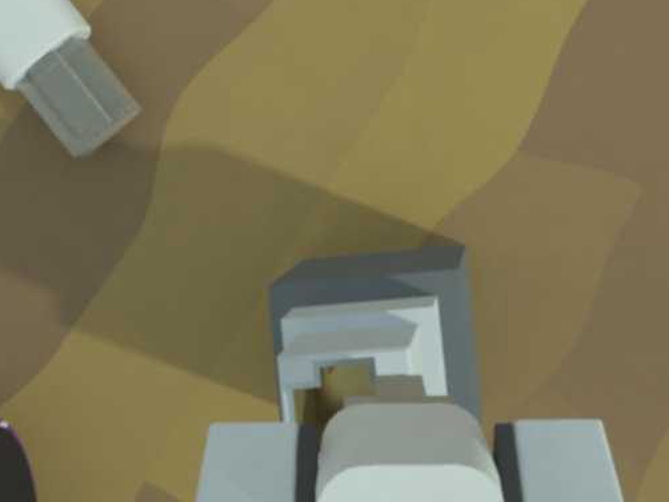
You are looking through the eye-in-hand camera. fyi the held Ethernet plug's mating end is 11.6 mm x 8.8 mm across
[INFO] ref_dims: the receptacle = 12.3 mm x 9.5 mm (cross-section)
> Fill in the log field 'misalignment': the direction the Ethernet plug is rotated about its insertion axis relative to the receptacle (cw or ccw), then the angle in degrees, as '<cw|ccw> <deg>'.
cw 5

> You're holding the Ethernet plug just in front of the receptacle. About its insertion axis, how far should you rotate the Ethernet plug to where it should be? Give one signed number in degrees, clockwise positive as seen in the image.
-5°

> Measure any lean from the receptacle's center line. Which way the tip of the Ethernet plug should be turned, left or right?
It should be turned to the right.

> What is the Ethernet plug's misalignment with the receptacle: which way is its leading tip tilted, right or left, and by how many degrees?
Left, 6 degrees

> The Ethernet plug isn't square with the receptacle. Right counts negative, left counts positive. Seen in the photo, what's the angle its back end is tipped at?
-6°

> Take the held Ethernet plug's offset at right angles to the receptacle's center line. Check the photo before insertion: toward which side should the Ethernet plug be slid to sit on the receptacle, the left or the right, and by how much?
The left, 6 mm

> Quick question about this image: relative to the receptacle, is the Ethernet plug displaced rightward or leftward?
It's displaced rightward.

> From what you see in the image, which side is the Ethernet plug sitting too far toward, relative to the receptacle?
The right

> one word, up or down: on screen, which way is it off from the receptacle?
up

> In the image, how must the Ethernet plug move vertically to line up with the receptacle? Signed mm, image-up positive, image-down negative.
-1 mm
